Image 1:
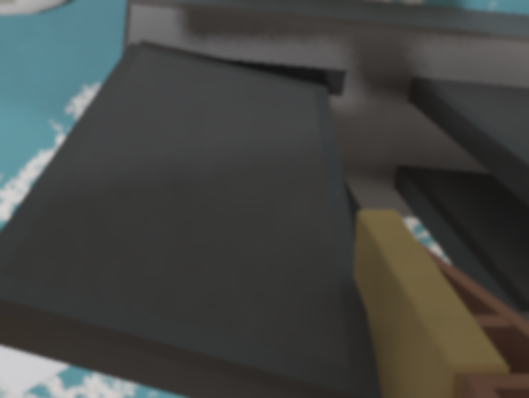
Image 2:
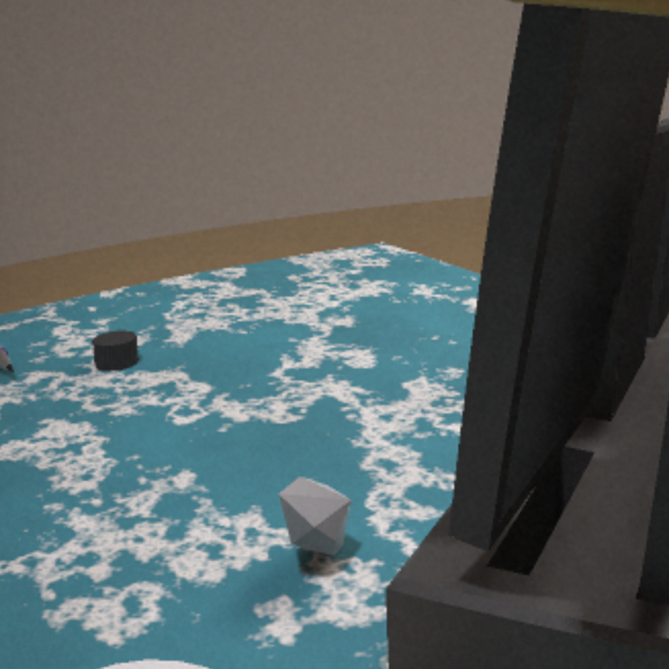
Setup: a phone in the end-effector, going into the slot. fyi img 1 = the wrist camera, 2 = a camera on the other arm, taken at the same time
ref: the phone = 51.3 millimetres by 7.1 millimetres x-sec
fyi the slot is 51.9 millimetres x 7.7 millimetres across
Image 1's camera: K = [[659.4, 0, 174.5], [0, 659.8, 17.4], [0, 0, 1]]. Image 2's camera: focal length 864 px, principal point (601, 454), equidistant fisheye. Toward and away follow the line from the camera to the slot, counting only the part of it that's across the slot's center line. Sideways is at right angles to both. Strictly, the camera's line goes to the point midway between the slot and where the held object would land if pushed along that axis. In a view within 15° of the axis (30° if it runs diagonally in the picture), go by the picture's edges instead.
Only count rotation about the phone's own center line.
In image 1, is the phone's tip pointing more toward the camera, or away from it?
away
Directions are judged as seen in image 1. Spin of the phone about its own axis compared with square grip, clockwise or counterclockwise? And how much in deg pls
clockwise, 11°
